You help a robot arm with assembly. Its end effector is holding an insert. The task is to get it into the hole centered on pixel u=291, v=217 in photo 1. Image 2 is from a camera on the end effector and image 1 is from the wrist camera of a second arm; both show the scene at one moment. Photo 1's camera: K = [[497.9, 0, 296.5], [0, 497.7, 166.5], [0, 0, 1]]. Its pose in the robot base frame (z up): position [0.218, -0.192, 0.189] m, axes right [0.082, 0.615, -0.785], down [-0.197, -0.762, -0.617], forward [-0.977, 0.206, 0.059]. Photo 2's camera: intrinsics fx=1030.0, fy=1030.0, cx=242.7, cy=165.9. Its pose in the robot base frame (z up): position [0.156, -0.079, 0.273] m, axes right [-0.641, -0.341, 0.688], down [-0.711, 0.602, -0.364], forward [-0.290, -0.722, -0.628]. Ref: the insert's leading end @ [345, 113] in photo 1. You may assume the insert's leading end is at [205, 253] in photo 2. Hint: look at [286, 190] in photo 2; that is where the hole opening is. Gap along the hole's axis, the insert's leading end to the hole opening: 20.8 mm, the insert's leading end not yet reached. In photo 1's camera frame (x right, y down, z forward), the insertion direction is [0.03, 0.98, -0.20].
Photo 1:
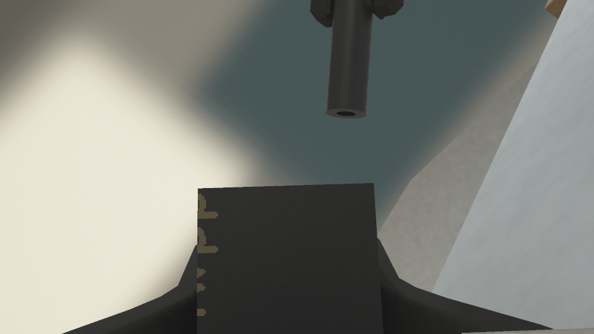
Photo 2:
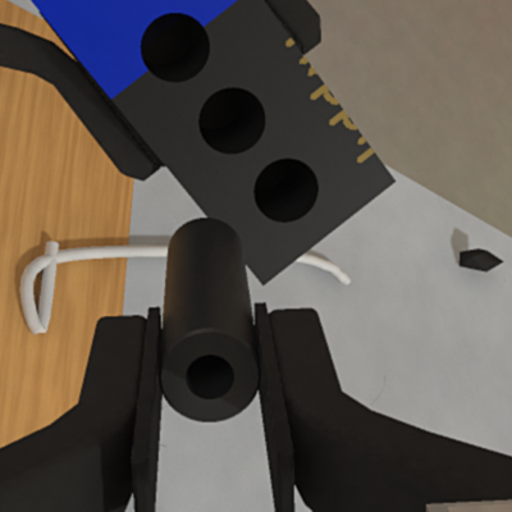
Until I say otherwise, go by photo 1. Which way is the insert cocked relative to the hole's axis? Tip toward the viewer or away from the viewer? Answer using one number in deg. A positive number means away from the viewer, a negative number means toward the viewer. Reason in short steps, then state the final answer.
Tip at [345, 113]
20 mm back along its center line: [352, 23]
If it were straight, that would be at [341, 26]
The difference has a component of 2.8 px toward the viewer
At about 2.18 px/mm, that's 2.8 / 2.18 = 1.3 mm
Its rear end leans asin(1.3 / 20) = 4° that way, so its tip points away from the viewer
Answer: 4

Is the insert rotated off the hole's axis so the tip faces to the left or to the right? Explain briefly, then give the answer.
Tip at [345, 113]
20 mm back along its center line: [352, 23]
If it were straight, that would be at [341, 26]
The difference has a component of 10.9 px to the right
At about 4.6 px/mm, that's 10.9 / 4.6 = 2.4 mm
Its rear end leans asin(2.4 / 20) = 7° that way, so its tip points to the left
Answer: Left

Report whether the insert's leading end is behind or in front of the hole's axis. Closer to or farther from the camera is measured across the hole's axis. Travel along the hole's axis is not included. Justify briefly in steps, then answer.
Photo 1: tip at [345, 113], hole at [291, 217]
Photo 2: tip at [205, 253], hole at [286, 190]
Let g be the gap along the axis, d the offset away from photo 1's camera, and s the offset to the right in photo 1
s ≈ 12.5 mm
In photo 1 it looks 21.4 mm out along the axis: 1.0 g - 0.1 d + 0.01 s = 21.4
In photo 2 it looks -0.7 mm out along the axis: 0.33 g + 0.94 d - 0.12 s = -0.7
Solving: g = 20.6 mm, d = -6.4 mm
Answer: In front

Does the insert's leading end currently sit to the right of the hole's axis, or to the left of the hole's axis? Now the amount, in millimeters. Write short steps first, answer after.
Tip at [345, 113], hole at [291, 217]
Gap along the axis ≈ 20.8 mm
Pushed straight in, it lands at [351, 211]
Its miss has a component of 59.5 px to the right
Scale that way ≈ 4.76 px/mm
Offset = 59.5 / 4.76 = 12.5 mm
Answer: Right, 12.5 mm
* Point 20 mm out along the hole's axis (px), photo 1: [289, 128]
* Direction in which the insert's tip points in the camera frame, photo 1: [-0.08, 0.99, -0.13]
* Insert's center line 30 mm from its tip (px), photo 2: [209, 368]
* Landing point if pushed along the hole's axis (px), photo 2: [182, 205]

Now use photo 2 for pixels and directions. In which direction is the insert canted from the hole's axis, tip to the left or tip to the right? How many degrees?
Right, 8 deg

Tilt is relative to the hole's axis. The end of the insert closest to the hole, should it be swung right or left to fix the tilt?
It should be swung left.
